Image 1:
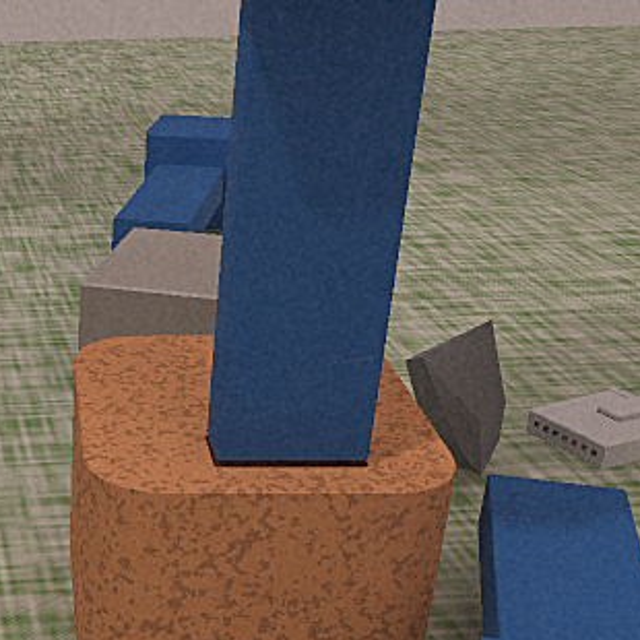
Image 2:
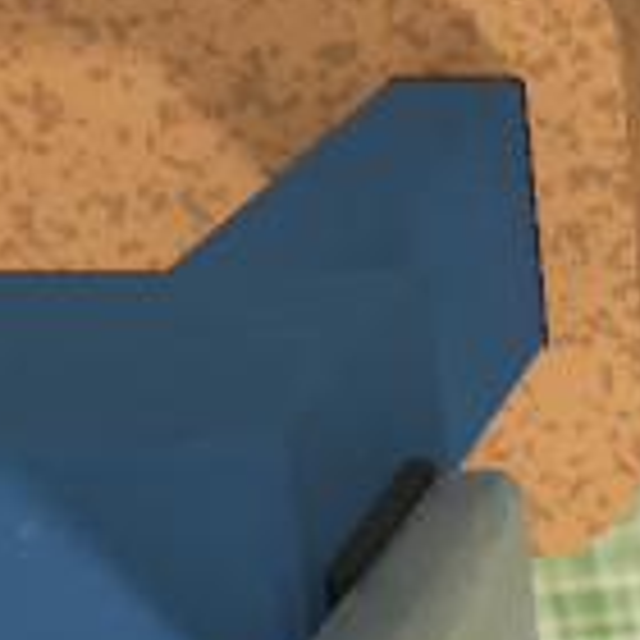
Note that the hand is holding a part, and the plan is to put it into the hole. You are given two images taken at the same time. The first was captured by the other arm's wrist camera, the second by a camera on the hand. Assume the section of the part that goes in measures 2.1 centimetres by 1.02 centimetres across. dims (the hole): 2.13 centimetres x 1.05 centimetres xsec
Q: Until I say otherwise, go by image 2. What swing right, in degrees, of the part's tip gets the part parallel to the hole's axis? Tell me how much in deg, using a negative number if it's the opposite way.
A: 0
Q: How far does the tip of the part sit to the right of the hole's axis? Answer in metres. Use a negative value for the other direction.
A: 0.0000
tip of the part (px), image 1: (285, 444)
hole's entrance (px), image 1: (284, 450)
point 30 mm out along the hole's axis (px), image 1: (308, 242)
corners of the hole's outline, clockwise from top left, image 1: (204, 435), (352, 434), (369, 467), (214, 467)
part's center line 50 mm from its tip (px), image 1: (327, 73)
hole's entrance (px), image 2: (468, 214)
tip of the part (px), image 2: (465, 217)
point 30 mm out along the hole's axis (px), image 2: (365, 330)
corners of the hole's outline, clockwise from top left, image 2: (385, 75), (524, 75), (549, 347), (415, 347)
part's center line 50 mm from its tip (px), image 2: (272, 434)
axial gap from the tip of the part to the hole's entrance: 0.0010 m
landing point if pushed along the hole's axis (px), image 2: (468, 214)
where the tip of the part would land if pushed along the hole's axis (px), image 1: (284, 450)
